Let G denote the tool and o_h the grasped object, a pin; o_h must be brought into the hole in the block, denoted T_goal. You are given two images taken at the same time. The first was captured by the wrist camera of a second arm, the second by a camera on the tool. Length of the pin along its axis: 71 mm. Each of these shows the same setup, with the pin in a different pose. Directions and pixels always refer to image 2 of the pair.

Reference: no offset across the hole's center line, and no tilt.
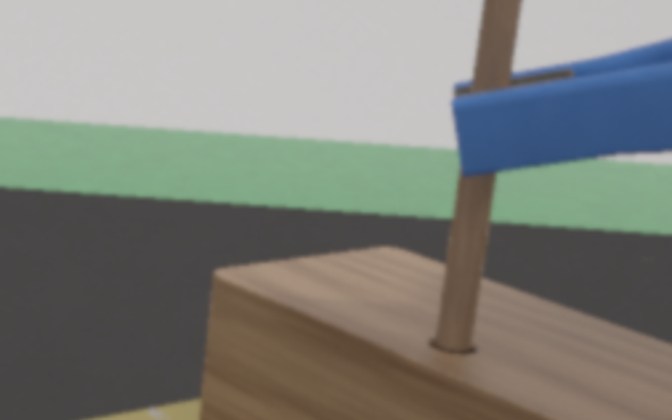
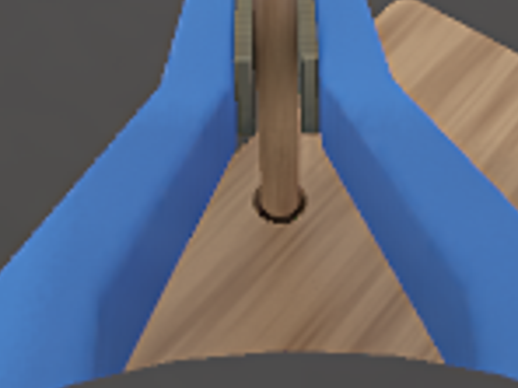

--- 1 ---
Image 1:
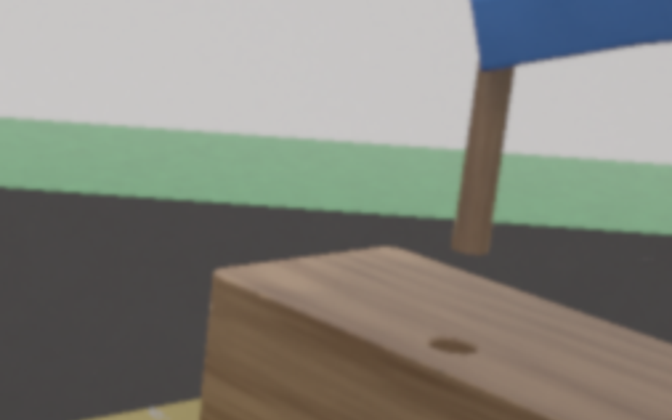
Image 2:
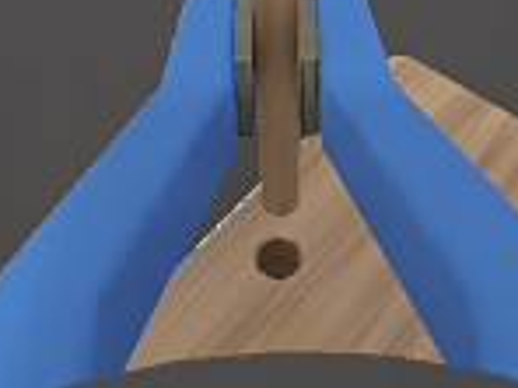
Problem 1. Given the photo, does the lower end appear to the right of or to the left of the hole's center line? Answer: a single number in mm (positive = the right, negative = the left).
0.5
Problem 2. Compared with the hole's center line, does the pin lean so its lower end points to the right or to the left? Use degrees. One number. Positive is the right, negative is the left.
0
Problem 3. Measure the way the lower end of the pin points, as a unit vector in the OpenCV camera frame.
[0.02, 0.77, 0.64]

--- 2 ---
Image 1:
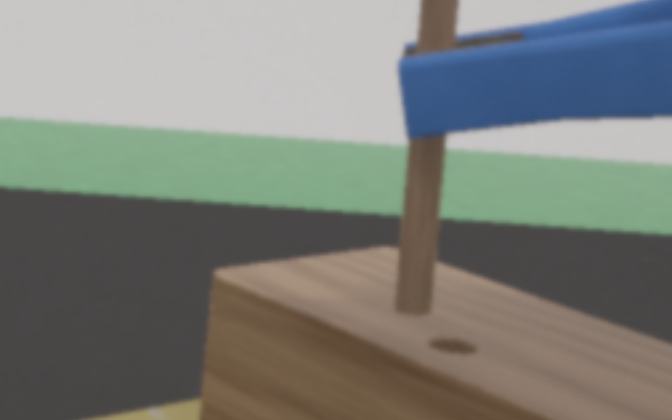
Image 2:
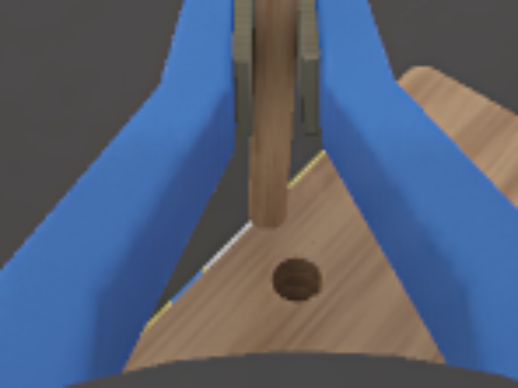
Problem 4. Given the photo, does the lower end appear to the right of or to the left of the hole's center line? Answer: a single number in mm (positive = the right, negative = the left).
-4.8
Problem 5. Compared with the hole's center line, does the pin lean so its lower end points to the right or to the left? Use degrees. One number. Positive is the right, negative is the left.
-2
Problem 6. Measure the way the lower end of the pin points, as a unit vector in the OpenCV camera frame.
[-0.03, 0.82, 0.57]

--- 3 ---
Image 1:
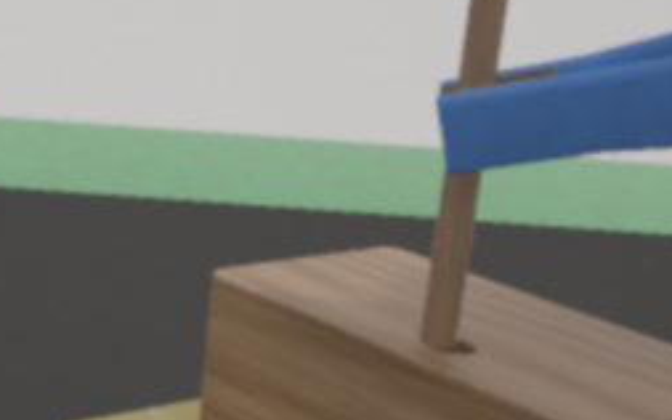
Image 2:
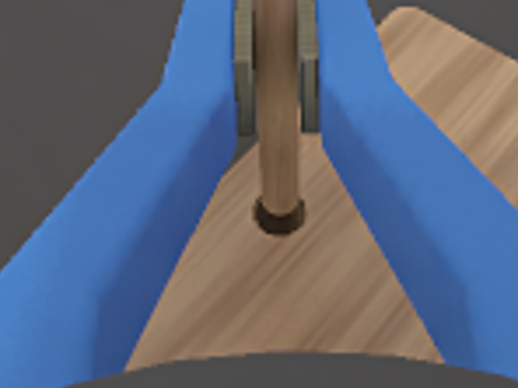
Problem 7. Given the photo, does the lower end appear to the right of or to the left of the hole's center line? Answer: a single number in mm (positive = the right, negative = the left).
0.2
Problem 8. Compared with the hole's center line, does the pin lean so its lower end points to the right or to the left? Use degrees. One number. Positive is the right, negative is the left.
0
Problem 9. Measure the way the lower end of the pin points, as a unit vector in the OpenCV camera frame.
[0.02, 0.76, 0.64]
